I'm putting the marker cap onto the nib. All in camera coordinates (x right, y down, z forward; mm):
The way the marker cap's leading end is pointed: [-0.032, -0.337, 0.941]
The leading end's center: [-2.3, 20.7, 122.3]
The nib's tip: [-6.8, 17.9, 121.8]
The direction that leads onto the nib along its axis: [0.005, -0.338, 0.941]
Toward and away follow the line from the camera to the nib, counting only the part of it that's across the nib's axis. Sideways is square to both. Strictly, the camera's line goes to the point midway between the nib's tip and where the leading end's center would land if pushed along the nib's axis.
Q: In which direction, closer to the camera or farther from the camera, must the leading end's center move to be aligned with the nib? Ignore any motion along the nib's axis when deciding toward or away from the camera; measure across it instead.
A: Closer

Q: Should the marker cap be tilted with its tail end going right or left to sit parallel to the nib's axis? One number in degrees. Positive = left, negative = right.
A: 2

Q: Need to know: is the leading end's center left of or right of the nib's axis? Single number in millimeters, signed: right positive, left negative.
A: 4.7
